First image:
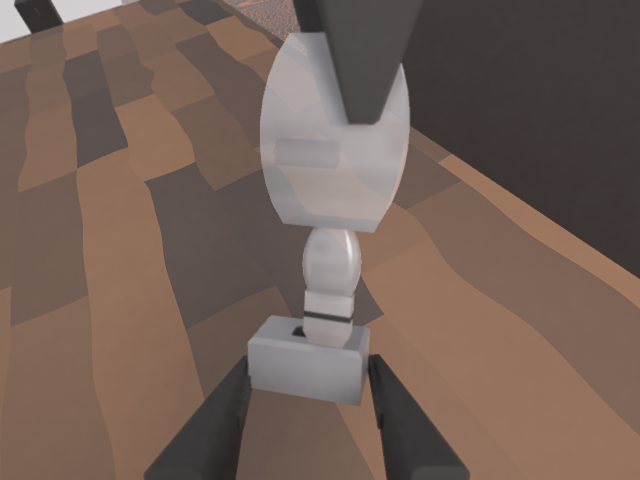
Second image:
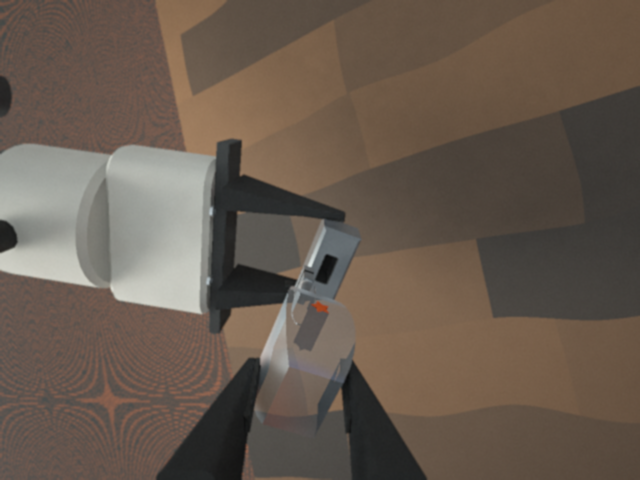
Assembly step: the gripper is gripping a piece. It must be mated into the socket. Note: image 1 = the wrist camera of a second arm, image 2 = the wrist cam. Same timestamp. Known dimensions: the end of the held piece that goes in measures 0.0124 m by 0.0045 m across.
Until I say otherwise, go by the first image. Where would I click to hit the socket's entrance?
(317, 333)
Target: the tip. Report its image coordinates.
(326, 342)
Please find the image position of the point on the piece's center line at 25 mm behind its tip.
(332, 253)
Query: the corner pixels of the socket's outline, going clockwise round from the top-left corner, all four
(297, 326), (341, 332), (337, 341), (292, 334)
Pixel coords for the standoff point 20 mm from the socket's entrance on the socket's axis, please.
(318, 268)
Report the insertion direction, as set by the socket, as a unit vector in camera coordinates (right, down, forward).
[-0.01, 0.97, 0.24]
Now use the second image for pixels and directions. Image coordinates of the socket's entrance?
(326, 269)
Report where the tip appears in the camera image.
(304, 274)
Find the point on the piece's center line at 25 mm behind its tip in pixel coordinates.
(303, 305)
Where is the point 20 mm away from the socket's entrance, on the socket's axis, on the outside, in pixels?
(328, 290)
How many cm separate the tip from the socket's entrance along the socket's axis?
0.2 cm
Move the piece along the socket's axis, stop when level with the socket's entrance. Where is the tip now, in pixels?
(304, 272)
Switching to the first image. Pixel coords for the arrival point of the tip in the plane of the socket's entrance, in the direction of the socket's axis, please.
(326, 350)
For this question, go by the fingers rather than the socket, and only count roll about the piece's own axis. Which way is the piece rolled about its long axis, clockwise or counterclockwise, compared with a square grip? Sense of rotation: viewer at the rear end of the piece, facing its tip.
Clockwise
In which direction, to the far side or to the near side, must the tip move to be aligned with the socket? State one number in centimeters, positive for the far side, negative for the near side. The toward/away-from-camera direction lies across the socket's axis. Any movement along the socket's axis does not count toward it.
1.0
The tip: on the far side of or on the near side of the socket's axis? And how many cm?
1.0 cm to the near side
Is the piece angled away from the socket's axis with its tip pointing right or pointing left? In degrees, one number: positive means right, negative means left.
-2.1
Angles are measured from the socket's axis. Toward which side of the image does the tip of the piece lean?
Left
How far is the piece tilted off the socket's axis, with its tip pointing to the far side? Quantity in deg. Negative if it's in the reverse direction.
-0.9
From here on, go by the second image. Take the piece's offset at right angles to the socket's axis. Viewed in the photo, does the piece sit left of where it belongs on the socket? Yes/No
Yes
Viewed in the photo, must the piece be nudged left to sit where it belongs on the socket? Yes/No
No
